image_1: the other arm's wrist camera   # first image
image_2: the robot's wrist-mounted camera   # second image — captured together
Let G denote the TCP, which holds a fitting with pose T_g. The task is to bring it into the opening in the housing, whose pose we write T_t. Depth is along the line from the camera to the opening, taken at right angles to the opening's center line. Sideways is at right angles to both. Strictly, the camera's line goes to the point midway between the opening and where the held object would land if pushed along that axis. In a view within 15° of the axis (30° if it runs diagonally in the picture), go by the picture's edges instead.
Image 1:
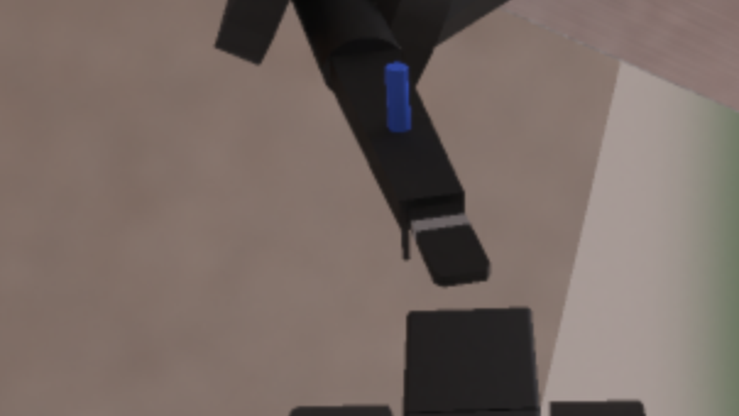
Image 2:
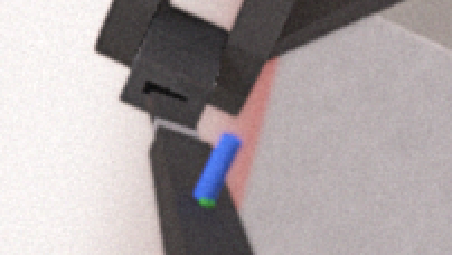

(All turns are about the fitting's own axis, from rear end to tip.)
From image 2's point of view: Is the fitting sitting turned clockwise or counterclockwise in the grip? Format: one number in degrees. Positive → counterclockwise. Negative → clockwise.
-27
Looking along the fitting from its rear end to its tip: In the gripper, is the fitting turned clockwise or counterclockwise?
clockwise
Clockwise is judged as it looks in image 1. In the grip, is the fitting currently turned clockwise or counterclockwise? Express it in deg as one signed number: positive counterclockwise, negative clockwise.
27
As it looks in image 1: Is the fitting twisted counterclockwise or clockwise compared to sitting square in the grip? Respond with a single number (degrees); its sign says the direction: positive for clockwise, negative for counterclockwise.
-27
